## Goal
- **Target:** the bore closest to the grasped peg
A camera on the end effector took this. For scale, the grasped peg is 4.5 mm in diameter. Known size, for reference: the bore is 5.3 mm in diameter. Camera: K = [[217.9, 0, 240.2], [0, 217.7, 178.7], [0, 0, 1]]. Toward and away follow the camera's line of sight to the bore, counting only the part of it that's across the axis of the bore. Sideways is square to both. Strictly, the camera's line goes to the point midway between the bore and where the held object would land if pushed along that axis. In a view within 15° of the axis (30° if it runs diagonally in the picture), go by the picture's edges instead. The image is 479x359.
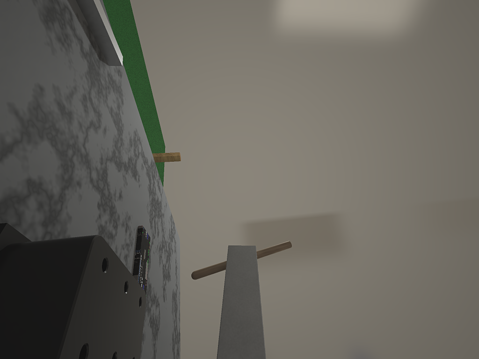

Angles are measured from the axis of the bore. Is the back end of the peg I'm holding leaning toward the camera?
No.
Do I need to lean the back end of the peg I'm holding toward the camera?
Yes.
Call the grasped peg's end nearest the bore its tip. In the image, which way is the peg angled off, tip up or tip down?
Tip down
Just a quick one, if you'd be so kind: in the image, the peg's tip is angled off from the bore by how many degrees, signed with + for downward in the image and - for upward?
+9.7°
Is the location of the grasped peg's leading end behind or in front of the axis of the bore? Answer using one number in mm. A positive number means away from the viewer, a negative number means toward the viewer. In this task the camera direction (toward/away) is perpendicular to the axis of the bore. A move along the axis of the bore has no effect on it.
0.1
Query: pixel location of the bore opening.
(126,287)
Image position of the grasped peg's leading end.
(191,276)
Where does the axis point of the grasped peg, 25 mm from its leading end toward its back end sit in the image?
(233,262)
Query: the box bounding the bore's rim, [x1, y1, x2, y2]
[124, 281, 128, 292]
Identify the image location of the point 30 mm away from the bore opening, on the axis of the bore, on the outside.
(186,278)
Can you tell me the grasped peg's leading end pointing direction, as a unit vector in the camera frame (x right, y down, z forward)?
[-0.91, 0.15, -0.39]
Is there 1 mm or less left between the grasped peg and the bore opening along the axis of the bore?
No
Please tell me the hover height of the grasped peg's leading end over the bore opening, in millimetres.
32.9 mm
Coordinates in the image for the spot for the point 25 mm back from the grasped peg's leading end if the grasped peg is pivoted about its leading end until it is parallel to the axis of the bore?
(236,270)
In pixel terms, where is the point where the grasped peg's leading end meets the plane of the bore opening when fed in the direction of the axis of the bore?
(126,286)
